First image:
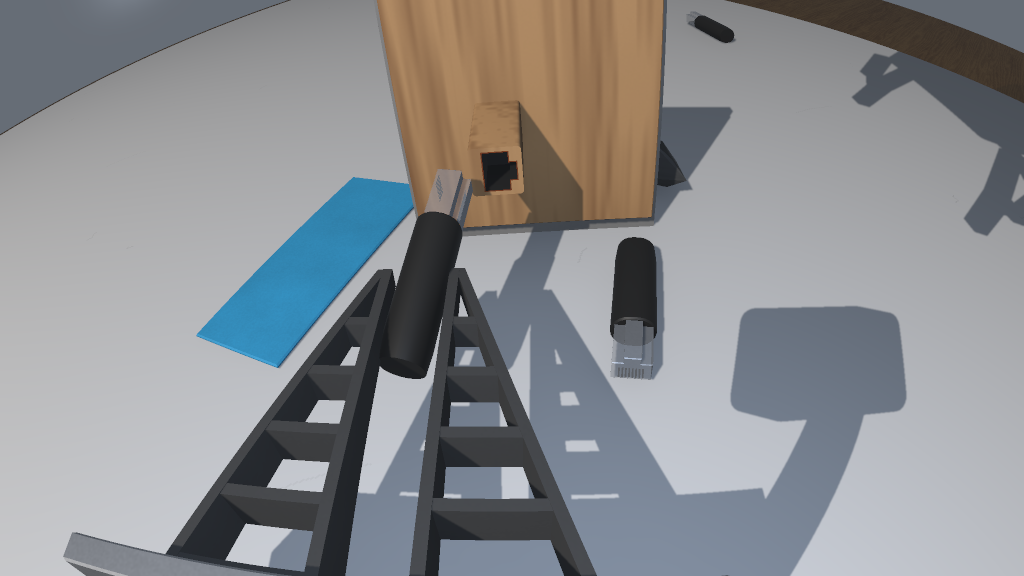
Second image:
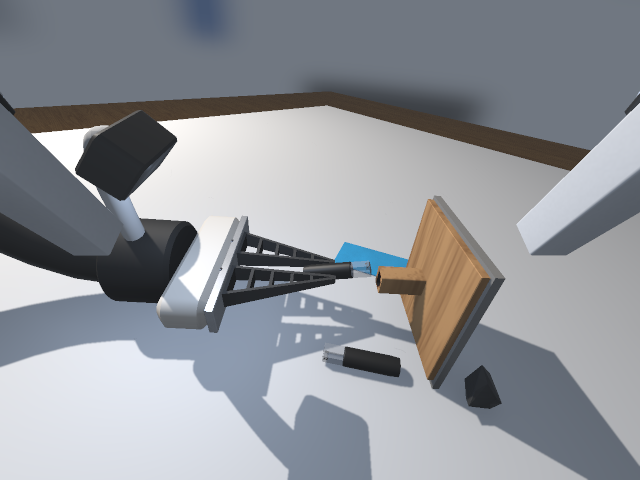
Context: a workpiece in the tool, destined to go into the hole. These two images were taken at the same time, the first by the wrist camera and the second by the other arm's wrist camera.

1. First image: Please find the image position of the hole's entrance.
(496, 171)
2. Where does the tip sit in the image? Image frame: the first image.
(452, 182)
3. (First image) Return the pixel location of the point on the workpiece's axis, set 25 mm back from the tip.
(431, 258)
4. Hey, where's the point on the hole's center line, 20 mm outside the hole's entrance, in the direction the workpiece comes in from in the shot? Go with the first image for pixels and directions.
(494, 211)
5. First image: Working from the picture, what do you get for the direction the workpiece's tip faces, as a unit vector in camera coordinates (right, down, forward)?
[0.16, -0.86, 0.47]
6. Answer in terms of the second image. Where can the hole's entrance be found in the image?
(378, 279)
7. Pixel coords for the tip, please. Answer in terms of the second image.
(370, 268)
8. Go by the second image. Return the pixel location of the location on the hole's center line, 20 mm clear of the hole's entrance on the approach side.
(352, 278)
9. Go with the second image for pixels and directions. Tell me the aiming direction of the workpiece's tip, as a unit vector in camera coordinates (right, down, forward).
[0.95, -0.10, -0.30]
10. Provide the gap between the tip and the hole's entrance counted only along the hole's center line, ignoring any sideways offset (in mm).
4.4
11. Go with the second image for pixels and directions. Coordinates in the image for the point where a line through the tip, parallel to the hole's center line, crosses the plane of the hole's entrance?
(376, 269)
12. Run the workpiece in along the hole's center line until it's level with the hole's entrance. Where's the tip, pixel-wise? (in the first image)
(454, 174)
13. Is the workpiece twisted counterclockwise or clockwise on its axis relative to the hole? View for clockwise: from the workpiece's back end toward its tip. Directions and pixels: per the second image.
clockwise
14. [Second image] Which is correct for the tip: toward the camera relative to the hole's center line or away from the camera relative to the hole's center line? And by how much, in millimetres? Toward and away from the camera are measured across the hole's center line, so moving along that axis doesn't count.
9.0 mm away
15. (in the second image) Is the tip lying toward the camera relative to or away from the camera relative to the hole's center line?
away
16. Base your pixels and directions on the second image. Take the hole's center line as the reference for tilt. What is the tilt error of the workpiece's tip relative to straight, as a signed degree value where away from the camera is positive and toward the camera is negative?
-21°
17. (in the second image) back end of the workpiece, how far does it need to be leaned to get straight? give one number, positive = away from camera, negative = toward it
-21°
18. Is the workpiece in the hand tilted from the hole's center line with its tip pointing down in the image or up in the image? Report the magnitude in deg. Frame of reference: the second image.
7° up
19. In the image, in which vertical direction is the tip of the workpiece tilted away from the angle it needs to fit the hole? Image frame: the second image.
Up
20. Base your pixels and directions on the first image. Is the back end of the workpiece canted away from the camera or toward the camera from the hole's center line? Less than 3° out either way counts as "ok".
away
